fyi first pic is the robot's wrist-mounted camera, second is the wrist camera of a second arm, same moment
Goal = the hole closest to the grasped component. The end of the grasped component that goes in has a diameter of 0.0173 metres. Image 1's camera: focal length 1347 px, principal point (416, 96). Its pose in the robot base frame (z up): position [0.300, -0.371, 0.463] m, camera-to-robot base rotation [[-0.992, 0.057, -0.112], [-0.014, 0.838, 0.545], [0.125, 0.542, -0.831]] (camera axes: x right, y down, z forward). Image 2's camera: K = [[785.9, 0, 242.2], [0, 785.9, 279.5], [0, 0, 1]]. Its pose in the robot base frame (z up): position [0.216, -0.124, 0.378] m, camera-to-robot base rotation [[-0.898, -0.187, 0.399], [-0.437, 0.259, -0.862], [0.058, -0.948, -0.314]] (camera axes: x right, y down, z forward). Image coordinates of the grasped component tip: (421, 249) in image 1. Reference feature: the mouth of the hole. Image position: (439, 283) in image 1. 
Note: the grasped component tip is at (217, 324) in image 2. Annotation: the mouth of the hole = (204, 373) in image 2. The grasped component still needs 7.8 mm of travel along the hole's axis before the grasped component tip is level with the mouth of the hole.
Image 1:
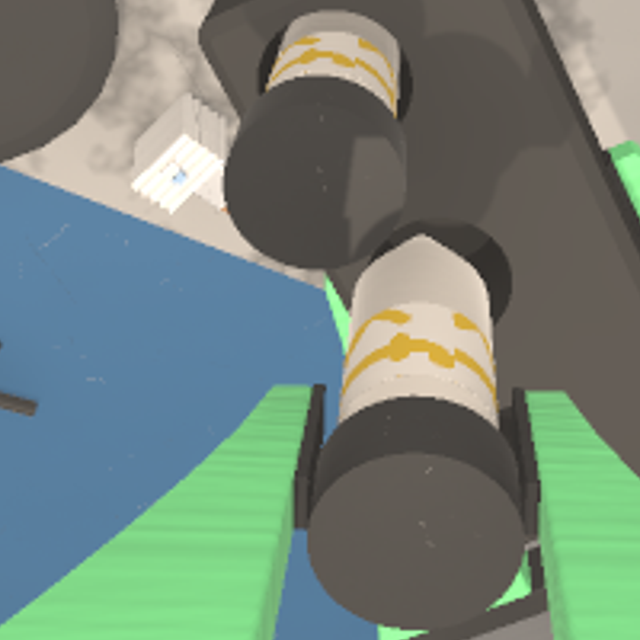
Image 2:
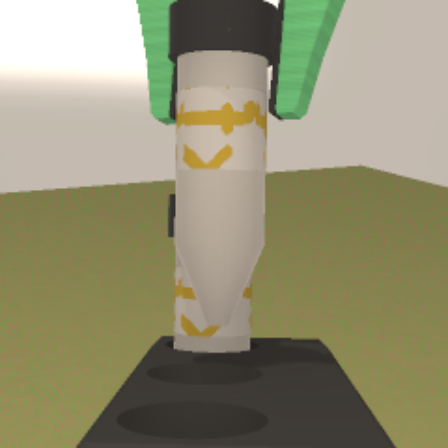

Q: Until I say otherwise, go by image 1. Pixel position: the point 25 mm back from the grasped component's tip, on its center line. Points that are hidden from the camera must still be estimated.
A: (419, 347)
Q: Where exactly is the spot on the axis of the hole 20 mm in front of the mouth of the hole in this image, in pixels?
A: (439, 358)
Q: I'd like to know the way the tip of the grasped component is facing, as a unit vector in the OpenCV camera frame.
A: [0.01, -0.36, 0.93]
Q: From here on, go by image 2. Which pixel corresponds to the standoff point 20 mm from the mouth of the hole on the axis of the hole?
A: (206, 264)
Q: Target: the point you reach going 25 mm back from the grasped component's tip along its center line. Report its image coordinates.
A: (220, 196)
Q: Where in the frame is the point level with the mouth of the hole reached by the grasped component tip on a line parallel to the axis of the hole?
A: (216, 363)
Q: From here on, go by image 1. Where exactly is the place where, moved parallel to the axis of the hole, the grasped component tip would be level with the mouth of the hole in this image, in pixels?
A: (422, 224)
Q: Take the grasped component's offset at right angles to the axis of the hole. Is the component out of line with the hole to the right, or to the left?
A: left
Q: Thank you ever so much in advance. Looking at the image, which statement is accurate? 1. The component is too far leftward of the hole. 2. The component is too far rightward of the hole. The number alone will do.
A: 1
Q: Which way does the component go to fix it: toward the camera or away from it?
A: Away from the camera, 9.6 mm.
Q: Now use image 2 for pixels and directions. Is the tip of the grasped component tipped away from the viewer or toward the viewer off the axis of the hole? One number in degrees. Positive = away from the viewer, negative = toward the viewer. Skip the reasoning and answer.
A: 0
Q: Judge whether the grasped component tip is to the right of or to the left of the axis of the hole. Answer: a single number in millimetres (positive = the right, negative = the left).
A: 2.2
